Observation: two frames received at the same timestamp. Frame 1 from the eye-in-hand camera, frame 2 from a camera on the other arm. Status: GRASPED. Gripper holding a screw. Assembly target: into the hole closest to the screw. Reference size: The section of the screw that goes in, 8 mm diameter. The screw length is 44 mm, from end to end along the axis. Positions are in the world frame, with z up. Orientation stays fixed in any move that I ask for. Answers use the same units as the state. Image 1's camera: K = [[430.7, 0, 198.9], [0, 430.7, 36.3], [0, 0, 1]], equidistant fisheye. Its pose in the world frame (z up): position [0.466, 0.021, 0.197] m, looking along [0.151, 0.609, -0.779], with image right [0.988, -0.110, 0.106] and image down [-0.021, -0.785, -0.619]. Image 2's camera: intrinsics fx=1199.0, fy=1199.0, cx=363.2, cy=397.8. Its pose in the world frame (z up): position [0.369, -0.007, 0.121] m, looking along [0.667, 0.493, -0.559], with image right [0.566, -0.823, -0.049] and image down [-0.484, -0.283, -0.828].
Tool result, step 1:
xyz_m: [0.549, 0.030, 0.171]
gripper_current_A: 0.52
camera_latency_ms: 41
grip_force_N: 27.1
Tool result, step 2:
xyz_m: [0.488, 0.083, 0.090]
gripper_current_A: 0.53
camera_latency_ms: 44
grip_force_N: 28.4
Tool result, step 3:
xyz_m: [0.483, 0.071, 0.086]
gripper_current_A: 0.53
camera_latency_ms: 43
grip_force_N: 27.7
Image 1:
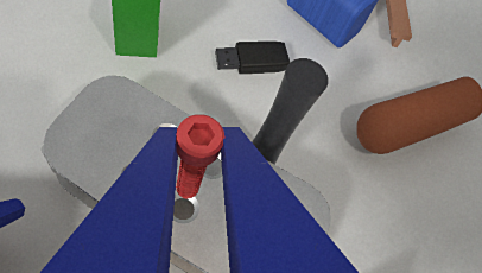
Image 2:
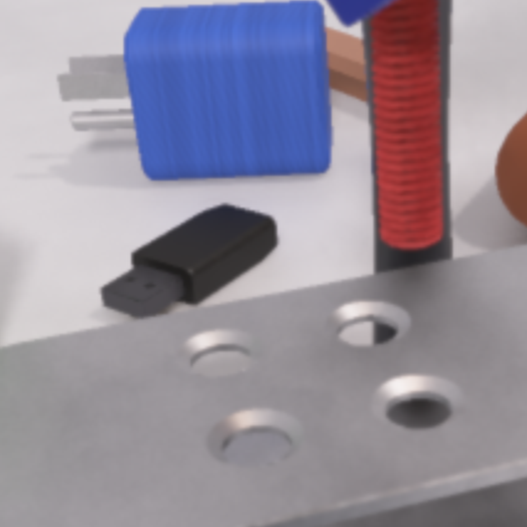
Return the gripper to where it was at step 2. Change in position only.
[0.005, 0.012, 0.004]

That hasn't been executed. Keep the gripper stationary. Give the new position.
[0.483, 0.071, 0.086]

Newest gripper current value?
0.53 A

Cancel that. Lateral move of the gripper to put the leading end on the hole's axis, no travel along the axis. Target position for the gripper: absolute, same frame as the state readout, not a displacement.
[0.483, 0.071, 0.086]
